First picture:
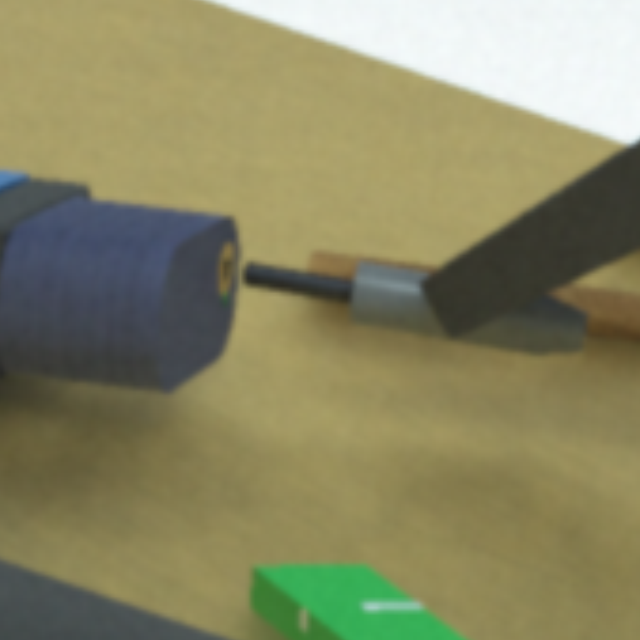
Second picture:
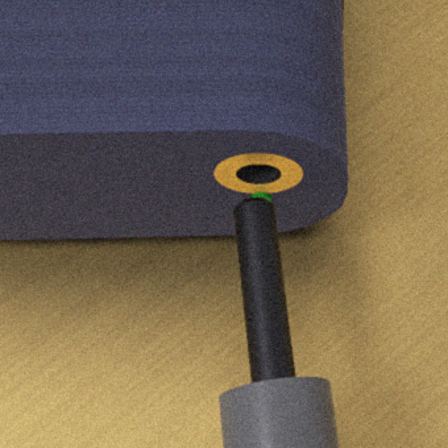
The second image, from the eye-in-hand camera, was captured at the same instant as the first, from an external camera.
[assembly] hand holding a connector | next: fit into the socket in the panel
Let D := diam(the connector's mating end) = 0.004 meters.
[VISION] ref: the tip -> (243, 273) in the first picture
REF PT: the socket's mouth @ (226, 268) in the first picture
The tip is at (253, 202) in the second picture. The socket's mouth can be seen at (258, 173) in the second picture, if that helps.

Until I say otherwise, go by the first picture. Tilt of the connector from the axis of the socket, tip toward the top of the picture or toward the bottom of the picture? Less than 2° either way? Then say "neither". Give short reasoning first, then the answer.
Tip at (243, 273)
50 mm back along its center line: (552, 327)
If it were straight, that would be at (551, 311)
The difference has a component of 15.1 px toward the bottom of the picture
At about 6.32 px/mm, that's 15.1 / 6.32 = 2.4 mm
Its back end leans asin(2.4 / 50) = 3° that way, so its tip points toward the top of the picture
Answer: Up
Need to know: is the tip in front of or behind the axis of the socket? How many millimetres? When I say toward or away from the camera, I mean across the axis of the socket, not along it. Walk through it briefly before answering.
The first picture: tip at (243, 273), socket at (226, 268)
The second picture: tip at (253, 202), socket at (258, 173)
Let g be the gap along the axis, d the offset away from the first picture's camera, and s the offset downward in the first picture
s ≈ 0.4 mm
In the first picture it looks 2.8 mm out along the axis: 0.97 g + 0.24 d = 2.8
In the second picture it looks -0.5 mm across the axis (right is positive): 0.99 d - 0.12 s = -0.5
Solving: g = 3.0 mm, d = -0.5 mm
Answer: In front, 0.5 mm
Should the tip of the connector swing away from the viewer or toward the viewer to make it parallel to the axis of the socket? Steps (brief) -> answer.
If it were straight, the connector would be seen about 77° from end-on
It's seen about 84° from end-on
Its back end leans 84 - 77 = 7° away from the viewer, so its tip points toward the viewer
Answer: Away
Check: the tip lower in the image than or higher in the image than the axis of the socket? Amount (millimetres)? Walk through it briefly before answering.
Tip at (243, 273), socket at (226, 268)
Gap along the axis ≈ 3.0 mm
Pushed straight in, it lands at (225, 271)
Its miss has a component of 2.3 px toward the bottom of the picture
Scale that way ≈ 6.29 px/mm
Offset = 2.3 / 6.29 = 0.4 mm
Answer: Lower, 0.4 mm
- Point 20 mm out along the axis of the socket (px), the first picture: (348, 284)
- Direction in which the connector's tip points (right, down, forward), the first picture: [-0.99, -0.17, -0.03]
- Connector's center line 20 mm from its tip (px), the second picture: (277, 413)
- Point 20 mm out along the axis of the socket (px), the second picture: (256, 377)
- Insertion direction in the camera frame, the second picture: [-0.03, -0.87, 0.49]
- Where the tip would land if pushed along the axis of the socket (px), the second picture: (253, 175)
